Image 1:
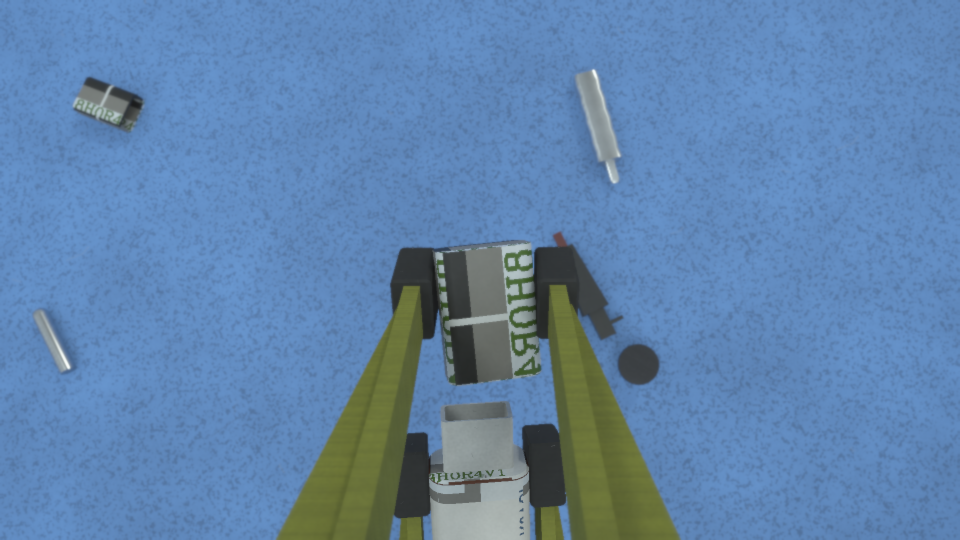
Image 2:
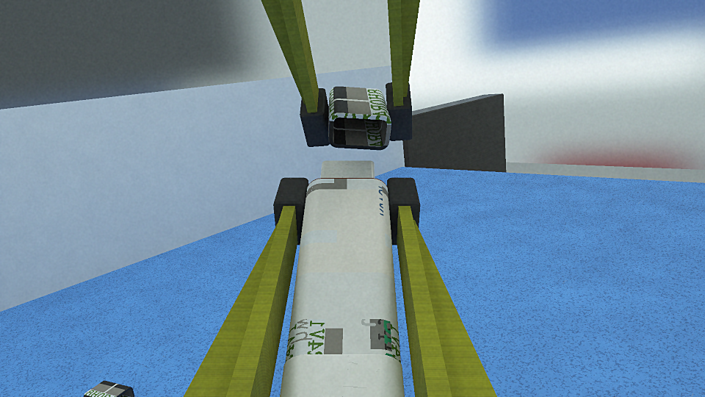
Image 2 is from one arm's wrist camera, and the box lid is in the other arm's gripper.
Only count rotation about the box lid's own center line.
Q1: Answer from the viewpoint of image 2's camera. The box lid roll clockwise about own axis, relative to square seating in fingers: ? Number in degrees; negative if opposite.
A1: 10

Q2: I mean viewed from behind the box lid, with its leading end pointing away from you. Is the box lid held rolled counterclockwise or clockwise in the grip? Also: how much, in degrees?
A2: 10° counterclockwise

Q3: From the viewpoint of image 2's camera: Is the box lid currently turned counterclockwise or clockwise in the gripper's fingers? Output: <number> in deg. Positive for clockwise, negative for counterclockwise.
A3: 10
